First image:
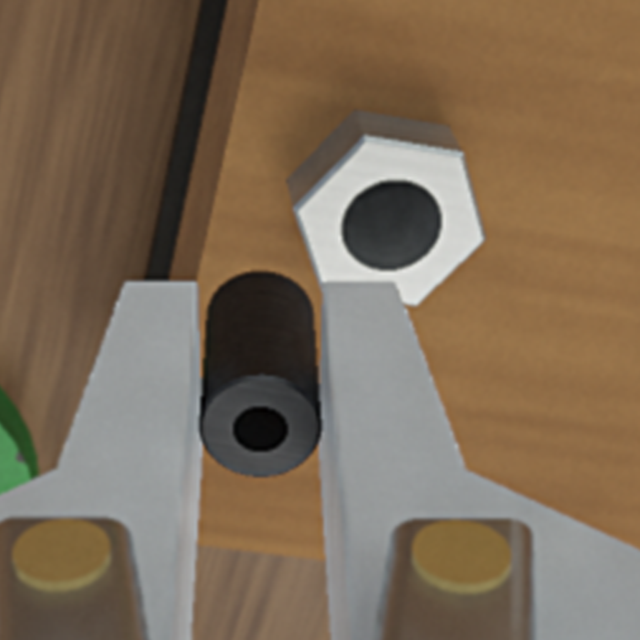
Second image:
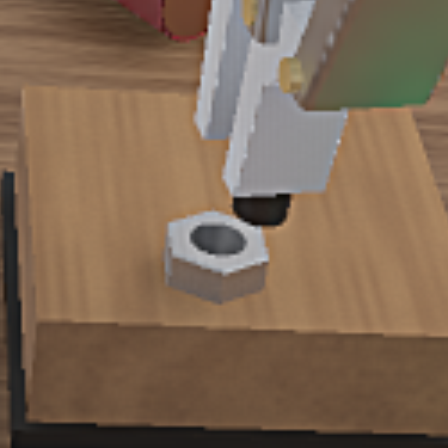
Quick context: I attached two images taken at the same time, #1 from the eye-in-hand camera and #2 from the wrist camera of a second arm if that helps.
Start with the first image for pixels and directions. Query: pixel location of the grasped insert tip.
[260, 318]
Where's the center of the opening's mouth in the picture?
[391, 226]
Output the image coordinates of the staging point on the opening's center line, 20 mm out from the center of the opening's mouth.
[438, 346]
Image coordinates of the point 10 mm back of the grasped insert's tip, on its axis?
[260, 389]
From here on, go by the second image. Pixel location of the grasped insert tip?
[259, 210]
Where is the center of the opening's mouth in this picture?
[218, 239]
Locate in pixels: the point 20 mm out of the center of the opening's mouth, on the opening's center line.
[235, 130]
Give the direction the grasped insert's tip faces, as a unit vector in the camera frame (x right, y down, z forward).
[-0.16, 0.76, 0.62]
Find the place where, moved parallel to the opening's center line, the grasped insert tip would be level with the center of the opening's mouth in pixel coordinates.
[247, 286]
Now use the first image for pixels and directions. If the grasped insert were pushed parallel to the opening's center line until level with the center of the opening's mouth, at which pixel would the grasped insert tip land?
[246, 236]
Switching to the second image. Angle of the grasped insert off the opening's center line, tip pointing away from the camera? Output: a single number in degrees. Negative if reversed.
+4
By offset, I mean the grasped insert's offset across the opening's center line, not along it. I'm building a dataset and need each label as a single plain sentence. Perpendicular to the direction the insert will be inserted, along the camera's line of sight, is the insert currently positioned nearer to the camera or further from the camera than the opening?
It is positioned nearer to the camera.
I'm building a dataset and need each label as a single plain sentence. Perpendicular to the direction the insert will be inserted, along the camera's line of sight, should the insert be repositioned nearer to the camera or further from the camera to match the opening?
It should be repositioned further from the camera.
